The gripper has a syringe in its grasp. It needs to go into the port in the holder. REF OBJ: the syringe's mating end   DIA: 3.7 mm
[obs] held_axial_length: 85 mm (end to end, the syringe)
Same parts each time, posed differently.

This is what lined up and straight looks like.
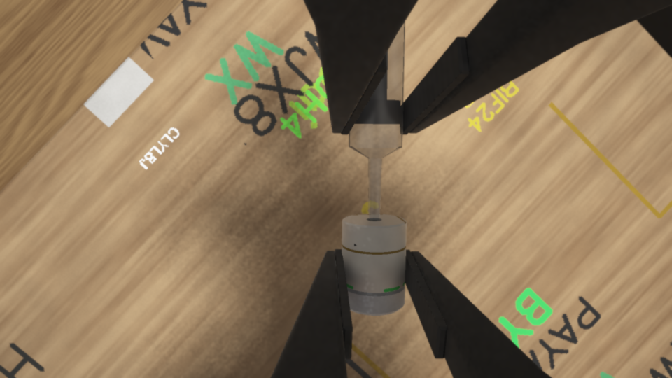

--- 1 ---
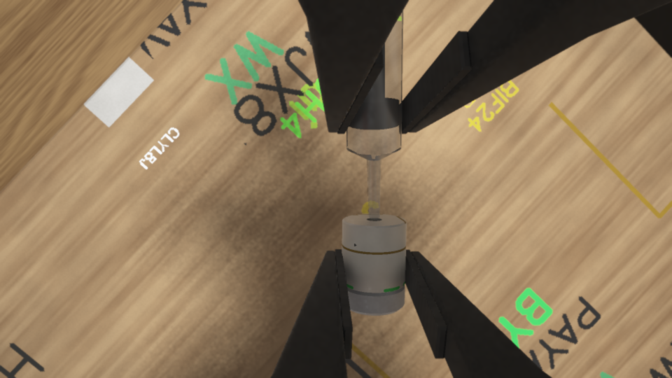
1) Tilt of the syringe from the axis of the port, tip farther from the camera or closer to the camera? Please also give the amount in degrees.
11.3° farther

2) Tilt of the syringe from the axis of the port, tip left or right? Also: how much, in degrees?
1.1° right
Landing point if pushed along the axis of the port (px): (374,218)
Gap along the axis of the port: 0 mm
